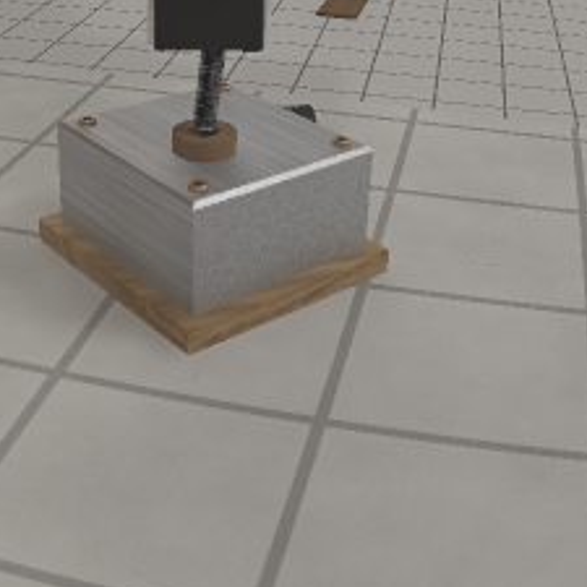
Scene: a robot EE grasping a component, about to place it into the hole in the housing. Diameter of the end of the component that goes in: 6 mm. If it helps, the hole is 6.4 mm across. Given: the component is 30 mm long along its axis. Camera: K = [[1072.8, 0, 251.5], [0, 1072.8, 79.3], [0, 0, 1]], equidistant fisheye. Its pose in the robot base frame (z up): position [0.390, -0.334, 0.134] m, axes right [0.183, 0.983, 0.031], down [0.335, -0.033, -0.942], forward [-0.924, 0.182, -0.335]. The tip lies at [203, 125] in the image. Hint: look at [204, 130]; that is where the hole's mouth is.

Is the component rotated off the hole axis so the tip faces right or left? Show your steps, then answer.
Tip at [203, 125]
10 mm back along its center line: [209, 85]
If it were straight, that would be at [204, 85]
The difference has a component of 4.8 px right
At about 4.38 px/mm, that's 4.8 / 4.38 = 1.1 mm
Its tail end leans asin(1.1 / 10) = 6° that way, so its tip points left
Answer: Left

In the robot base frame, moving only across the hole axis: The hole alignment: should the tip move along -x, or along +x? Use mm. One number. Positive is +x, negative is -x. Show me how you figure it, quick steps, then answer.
Move right ≈ 0.2 mm, along [0.15, 0.99, 0.00]
Move farther from the camera ≈ 0.6 mm, along [-0.99, 0.15, 0.00]
x: 0.2 × 0.15 + 0.6 × -0.99 = -0.6 mm
Answer: -0.6

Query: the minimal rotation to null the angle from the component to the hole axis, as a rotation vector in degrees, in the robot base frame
[6, 0, 0]

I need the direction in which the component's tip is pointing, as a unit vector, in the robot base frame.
[0.00, -0.11, -0.99]

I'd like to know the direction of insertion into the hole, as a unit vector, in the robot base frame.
[0.00, 0.00, -1.00]

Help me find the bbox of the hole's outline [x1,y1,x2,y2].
[190, 125, 218, 135]

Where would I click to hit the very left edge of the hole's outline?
[190, 130]

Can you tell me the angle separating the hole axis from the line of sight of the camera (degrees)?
68 degrees

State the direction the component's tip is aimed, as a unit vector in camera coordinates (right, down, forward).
[-0.14, 0.94, 0.31]

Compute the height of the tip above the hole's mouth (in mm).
1.5 mm

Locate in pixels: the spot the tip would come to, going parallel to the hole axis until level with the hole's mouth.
[203, 131]

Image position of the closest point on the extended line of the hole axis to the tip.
[204, 124]
